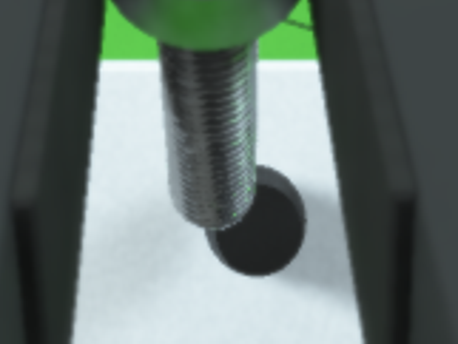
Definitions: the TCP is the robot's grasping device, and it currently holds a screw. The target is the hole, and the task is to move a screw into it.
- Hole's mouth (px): [254, 219]
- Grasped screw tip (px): [212, 188]
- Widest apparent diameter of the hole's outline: 113 px
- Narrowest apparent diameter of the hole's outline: 103 px
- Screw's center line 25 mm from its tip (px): [207, 38]
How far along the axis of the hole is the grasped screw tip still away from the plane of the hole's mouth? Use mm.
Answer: Can't tell exactly when looking along the axis: about 1 to 14 mm. A look from the side would settle it.
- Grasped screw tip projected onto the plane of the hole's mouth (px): [214, 191]
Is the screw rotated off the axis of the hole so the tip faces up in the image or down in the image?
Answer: Down
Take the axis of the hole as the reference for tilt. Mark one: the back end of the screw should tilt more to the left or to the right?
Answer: left
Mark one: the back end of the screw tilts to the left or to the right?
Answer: right
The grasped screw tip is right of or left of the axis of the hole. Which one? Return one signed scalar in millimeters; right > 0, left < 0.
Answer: -3.7
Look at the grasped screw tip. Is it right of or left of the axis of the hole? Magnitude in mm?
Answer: Left, 3.7 mm
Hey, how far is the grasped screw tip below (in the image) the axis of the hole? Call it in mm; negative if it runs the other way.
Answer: -2.4
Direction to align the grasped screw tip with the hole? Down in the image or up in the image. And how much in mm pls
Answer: Down, 2.4 mm
